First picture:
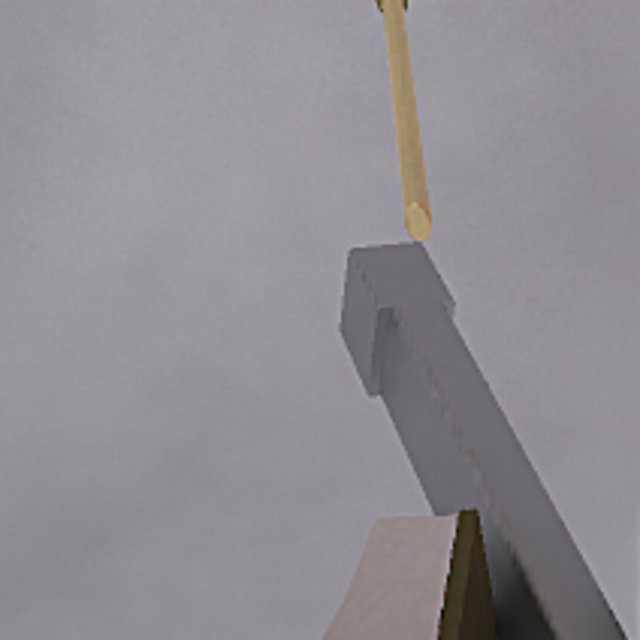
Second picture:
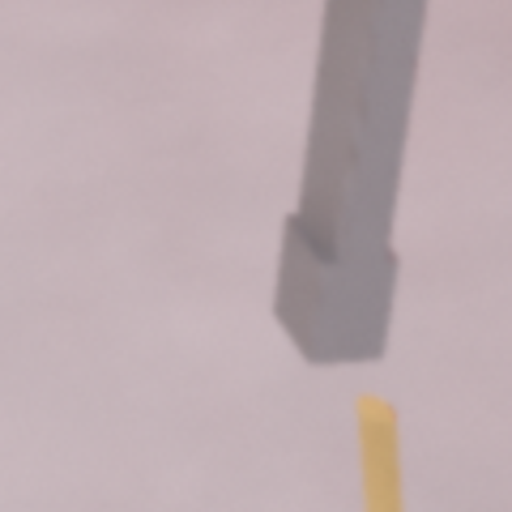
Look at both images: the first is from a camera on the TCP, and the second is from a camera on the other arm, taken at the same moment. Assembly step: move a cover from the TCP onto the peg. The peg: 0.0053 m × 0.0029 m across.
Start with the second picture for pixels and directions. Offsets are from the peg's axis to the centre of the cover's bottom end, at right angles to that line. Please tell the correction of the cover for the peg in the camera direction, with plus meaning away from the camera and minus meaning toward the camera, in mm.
+2 mm
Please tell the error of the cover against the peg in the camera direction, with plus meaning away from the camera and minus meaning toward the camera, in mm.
-2 mm
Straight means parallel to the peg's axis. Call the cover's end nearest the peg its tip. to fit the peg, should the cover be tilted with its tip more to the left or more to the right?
right
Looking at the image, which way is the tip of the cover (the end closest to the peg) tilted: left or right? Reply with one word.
left
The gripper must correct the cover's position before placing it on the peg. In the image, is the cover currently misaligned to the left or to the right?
To the left
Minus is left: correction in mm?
4 mm
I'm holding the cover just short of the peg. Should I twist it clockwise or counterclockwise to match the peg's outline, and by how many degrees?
Counterclockwise, 15 degrees.
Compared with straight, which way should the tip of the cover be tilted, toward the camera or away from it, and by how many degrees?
Away from the camera, 7°
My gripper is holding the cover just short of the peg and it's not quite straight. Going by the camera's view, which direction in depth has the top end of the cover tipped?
Away from the camera
